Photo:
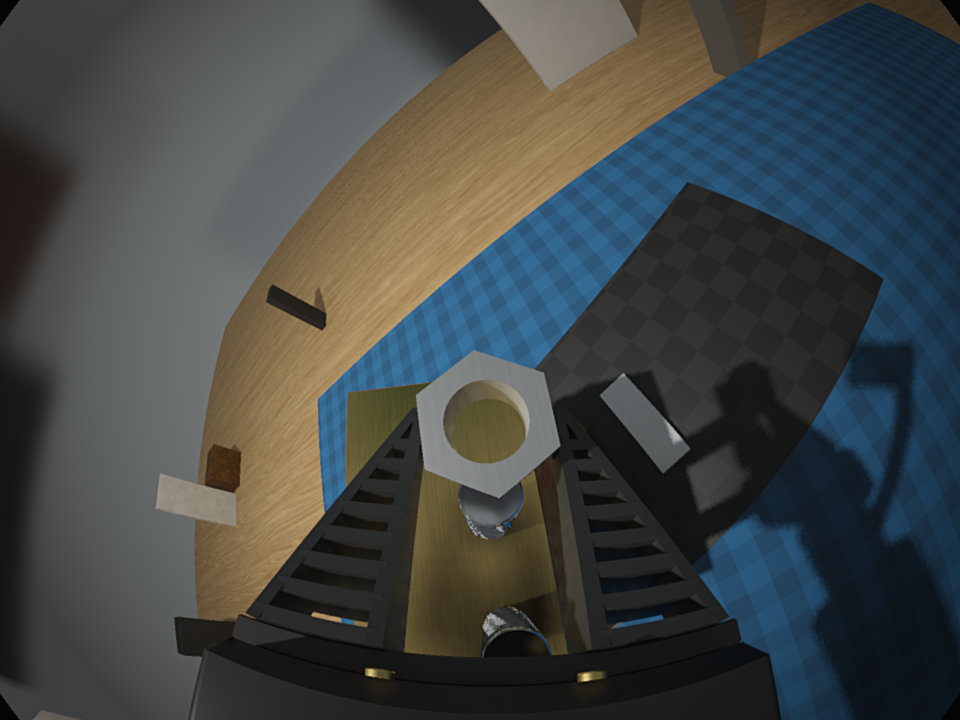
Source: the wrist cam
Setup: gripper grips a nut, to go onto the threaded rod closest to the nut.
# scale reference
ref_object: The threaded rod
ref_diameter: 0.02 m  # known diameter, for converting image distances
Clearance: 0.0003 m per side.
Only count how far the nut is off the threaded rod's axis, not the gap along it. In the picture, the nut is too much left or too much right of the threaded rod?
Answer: Too much left

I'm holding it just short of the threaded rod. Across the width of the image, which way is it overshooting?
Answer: To the left.

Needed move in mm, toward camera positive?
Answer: 15.1 mm

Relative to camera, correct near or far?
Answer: Near

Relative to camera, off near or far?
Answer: Far

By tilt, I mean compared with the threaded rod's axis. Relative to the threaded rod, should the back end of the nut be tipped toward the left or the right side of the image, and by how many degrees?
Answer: Toward the right side, 2 degrees

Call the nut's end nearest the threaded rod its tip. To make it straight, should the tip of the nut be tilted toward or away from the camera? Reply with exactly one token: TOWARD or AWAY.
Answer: TOWARD

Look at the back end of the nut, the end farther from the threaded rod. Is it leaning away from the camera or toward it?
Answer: Toward it
